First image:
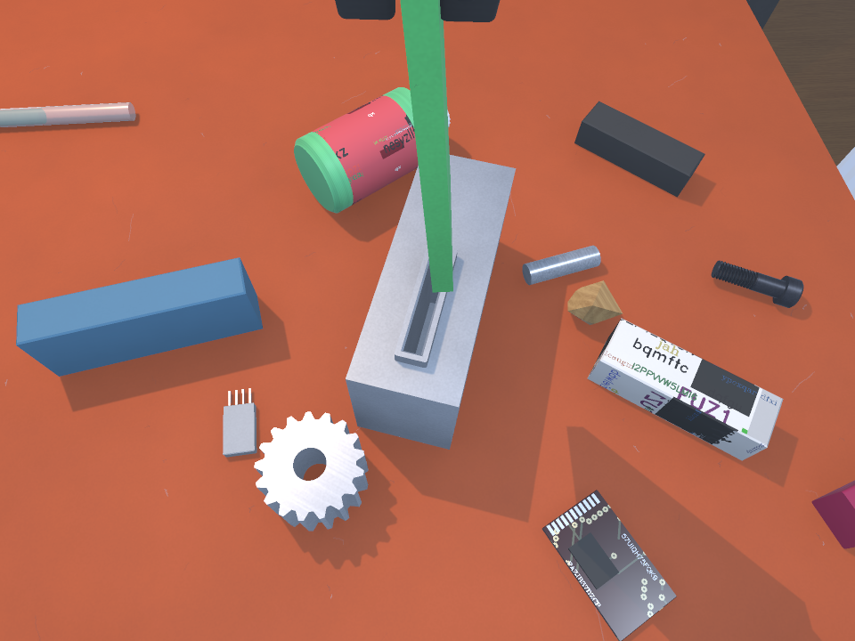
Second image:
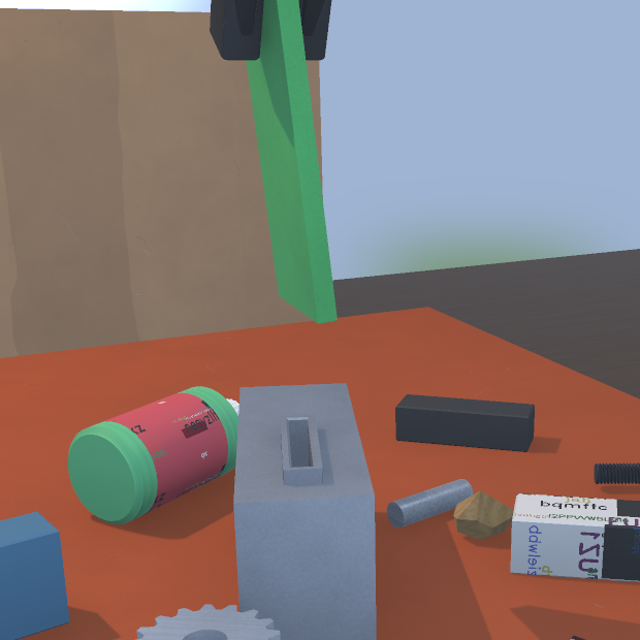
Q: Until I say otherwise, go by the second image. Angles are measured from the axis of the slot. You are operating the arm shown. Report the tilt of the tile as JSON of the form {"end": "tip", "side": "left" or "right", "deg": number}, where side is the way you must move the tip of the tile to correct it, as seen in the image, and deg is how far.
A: {"end": "tip", "side": "left", "deg": 5}
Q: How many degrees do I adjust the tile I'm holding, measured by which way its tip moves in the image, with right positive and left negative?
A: -5°
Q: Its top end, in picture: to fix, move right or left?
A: right
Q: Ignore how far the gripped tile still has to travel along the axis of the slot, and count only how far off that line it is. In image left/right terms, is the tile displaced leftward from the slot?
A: No
